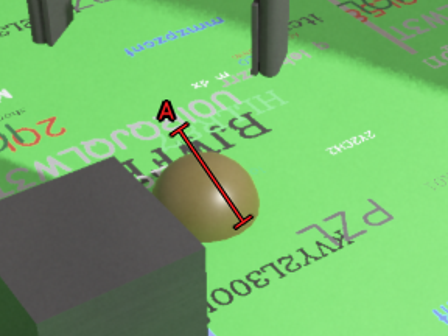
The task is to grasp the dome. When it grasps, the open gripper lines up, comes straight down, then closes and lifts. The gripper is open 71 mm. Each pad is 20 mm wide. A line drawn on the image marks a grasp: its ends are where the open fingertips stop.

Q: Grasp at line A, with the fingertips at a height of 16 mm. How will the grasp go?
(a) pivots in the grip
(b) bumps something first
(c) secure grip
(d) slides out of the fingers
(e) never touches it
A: d
